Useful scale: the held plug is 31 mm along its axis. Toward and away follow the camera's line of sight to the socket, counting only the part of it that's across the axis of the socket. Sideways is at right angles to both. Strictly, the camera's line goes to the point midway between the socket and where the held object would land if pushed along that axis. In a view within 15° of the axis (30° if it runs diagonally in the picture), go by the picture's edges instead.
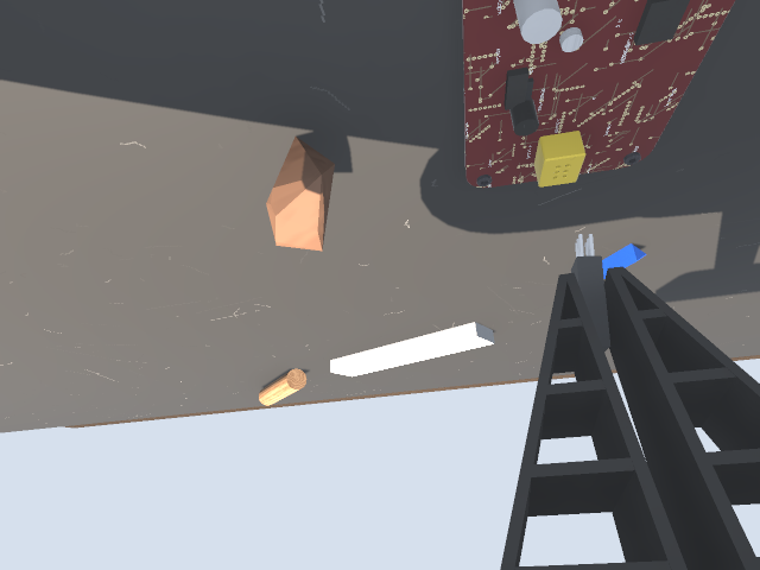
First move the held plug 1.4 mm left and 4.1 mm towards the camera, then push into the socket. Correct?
Not yet. Tilt the held plug's back end 7.4° right, pivoting on its leading end. Then make that move, and push it straight in.
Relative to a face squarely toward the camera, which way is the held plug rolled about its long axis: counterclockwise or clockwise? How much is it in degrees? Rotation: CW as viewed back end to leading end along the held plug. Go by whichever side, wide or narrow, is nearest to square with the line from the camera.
clockwise, 12.2°
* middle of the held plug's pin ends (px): [583, 239]
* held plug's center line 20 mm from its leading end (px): [589, 309]
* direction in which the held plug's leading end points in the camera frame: [0.06, -0.94, 0.34]
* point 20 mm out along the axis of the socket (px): [576, 235]
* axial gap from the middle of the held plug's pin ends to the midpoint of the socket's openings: 19.7 mm
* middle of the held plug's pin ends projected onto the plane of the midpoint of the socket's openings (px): [568, 178]
